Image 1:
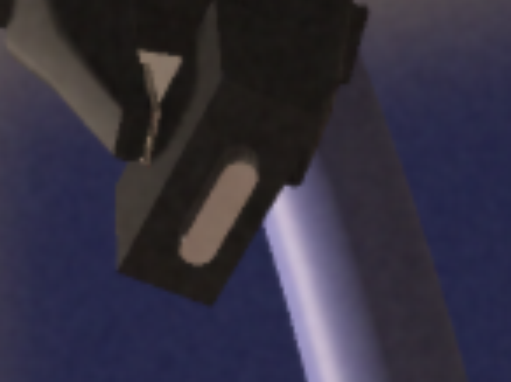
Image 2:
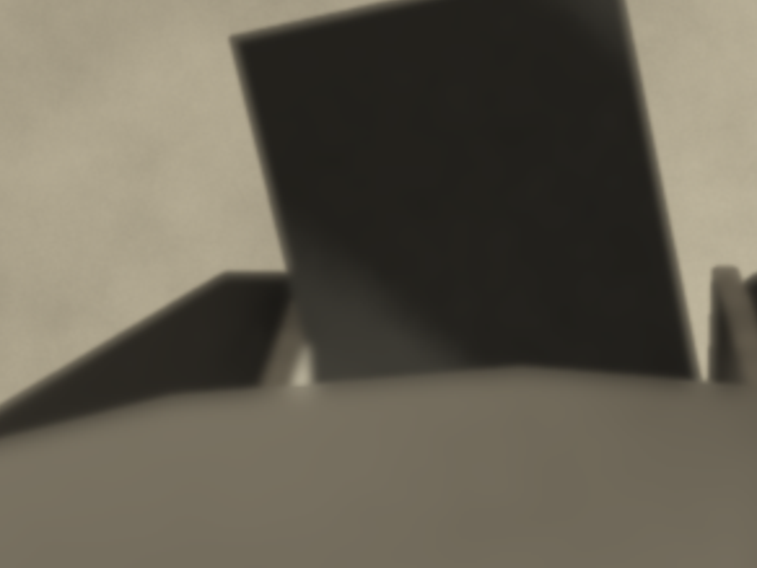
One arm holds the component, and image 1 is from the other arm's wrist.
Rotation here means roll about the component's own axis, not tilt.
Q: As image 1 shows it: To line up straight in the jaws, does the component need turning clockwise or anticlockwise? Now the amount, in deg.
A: 12 degrees anticlockwise
